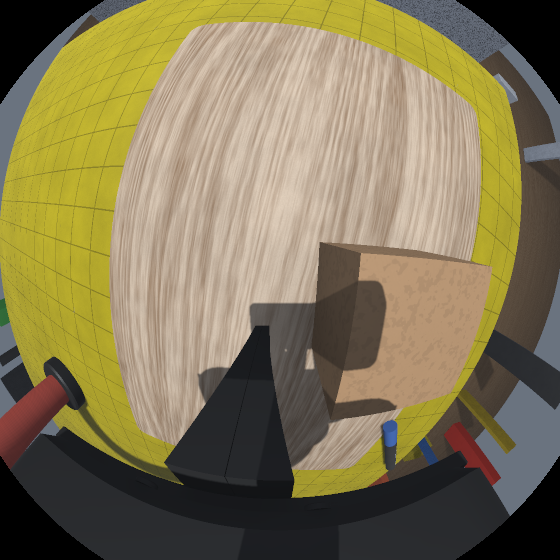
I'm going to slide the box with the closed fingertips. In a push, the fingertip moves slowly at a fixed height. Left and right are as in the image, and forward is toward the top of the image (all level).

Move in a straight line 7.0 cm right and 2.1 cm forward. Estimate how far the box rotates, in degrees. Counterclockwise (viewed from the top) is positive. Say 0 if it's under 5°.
0

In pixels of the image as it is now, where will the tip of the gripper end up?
(376, 303)

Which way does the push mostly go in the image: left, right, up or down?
right
